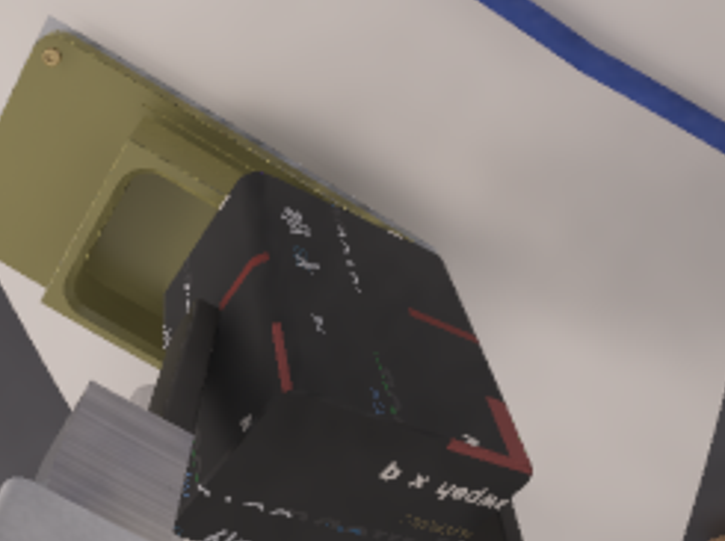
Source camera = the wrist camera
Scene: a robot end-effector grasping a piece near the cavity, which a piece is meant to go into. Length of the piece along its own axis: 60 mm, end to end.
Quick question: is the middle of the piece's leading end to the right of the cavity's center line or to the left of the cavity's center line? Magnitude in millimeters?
Right, 23 mm
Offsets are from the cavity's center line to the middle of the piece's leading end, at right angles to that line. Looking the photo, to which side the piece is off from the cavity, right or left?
Right
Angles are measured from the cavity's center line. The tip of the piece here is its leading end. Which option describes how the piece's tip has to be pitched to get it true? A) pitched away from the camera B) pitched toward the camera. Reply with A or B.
A
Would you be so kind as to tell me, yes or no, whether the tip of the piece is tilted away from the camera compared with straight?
No
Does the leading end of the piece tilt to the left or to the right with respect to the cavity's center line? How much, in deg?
Left, 13 degrees
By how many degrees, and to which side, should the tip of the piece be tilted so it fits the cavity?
13° to the right
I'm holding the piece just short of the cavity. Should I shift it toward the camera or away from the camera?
I should shift it away from the camera.
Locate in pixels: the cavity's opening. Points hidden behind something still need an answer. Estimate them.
[197, 294]
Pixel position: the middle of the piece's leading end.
[305, 281]
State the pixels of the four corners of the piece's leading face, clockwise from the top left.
[249, 166], [447, 260], [351, 373], [160, 301]
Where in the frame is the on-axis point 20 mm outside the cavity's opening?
[181, 340]
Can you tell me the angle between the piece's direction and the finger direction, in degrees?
15 degrees
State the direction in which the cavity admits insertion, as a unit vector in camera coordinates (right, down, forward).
[0.07, -0.44, 0.89]
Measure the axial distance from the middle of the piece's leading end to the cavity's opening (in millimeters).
15 mm
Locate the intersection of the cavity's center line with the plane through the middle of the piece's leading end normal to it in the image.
[186, 328]
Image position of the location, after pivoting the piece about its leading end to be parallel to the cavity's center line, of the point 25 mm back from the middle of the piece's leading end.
[296, 346]
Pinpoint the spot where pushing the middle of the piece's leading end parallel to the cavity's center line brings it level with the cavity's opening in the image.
[310, 248]
